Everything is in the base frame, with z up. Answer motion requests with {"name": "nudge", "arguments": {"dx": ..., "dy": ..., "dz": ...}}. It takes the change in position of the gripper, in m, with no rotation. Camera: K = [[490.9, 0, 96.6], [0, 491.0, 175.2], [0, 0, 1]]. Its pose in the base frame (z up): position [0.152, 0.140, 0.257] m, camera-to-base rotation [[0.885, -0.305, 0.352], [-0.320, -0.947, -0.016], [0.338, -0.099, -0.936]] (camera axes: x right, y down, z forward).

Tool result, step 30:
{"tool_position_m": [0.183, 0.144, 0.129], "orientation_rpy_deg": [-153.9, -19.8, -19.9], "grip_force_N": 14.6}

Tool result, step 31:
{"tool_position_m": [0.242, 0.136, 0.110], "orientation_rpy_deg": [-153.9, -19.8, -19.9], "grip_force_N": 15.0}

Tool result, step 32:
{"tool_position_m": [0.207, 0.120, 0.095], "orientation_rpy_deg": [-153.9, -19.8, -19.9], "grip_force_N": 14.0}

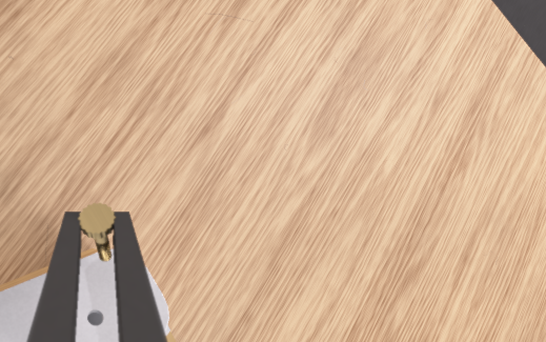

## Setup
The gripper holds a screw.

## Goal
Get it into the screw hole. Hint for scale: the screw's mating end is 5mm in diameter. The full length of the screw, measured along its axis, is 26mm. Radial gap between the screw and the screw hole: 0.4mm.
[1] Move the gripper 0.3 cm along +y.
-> {"name": "nudge", "arguments": {"dx": 0.000, "dy": 0.003, "dz": 0.000}}
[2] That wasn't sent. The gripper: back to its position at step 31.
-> {"name": "nudge", "arguments": {"dx": 0.035, "dy": 0.016, "dz": 0.015}}
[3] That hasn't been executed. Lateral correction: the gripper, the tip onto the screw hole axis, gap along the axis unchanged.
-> {"name": "nudge", "arguments": {"dx": -0.013, "dy": -0.015, "dz": 0.009}}
